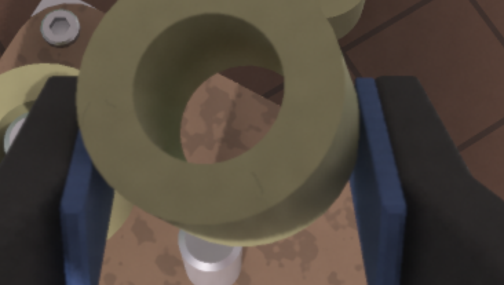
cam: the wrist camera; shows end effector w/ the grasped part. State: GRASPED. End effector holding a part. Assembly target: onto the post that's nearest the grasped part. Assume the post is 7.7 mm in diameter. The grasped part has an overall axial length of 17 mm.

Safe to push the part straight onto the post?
Not yet. Tilt the part's upper end 11° right and 3° up in the image, pivoting on its leading end. Shift the part 4 mm left and 6 mm down in the image. Then slide it straight on.

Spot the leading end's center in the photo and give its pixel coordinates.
[244, 129]

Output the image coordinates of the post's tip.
[210, 237]

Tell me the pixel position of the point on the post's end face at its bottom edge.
[210, 263]

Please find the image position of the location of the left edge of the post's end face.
[184, 237]

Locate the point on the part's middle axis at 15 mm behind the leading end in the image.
[211, 92]

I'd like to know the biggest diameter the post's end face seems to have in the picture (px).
51 px

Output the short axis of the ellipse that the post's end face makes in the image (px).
50 px

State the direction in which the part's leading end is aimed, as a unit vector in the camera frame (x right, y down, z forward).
[0.19, 0.26, 0.94]

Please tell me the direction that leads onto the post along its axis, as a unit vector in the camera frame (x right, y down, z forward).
[0.00, 0.32, 0.95]

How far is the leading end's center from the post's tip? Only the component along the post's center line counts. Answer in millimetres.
Can't tell exactly from nearly end-on: probably 20 to 34 mm. A look from the side would settle it.

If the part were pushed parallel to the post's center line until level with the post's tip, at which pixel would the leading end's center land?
[242, 189]

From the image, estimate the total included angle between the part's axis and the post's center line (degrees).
12°
